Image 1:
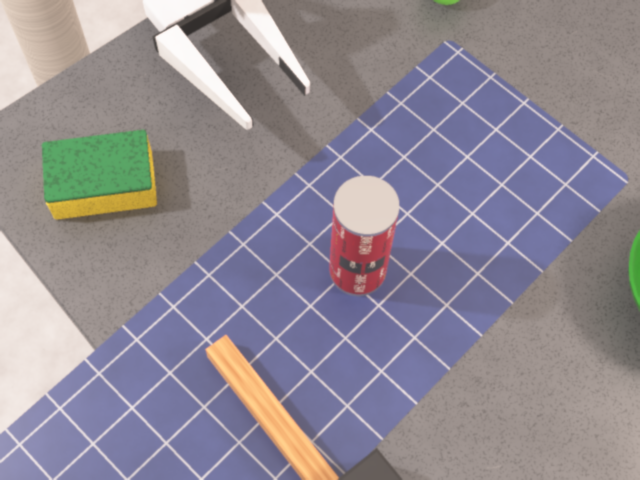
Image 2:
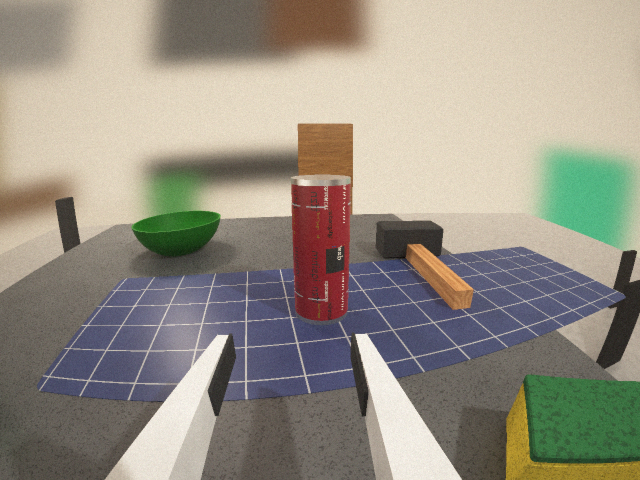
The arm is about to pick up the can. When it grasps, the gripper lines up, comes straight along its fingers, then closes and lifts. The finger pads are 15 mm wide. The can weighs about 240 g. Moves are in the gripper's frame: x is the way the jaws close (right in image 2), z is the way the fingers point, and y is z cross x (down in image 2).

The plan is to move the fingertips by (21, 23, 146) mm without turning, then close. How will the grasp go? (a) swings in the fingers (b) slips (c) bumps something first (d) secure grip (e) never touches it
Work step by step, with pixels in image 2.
Open fingertips: (291, 274) and (352, 273)
Their height above the table: 44 mm
Way in: clear.
The fingers overlap it by 20 mm from their tips.
Width at the pads: 50 mm
Once gripped, the pads press on it about 15° from head-on.
Weight: about 240 g
Center of mass: (321, 248)
The pads can hold that.
Answer: d
